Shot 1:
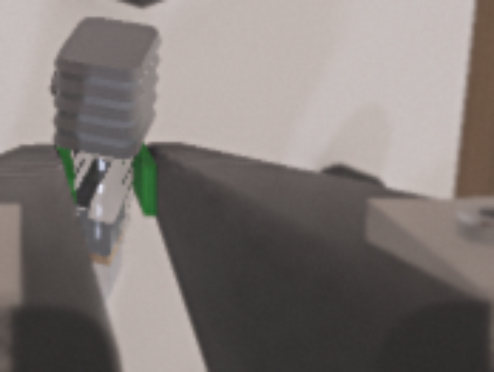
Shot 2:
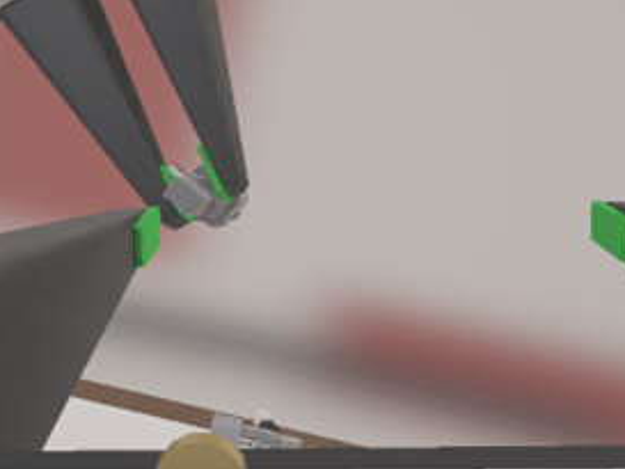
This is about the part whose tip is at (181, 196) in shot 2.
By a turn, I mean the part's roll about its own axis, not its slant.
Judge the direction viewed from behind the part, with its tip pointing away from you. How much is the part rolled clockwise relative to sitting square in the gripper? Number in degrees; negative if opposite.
20
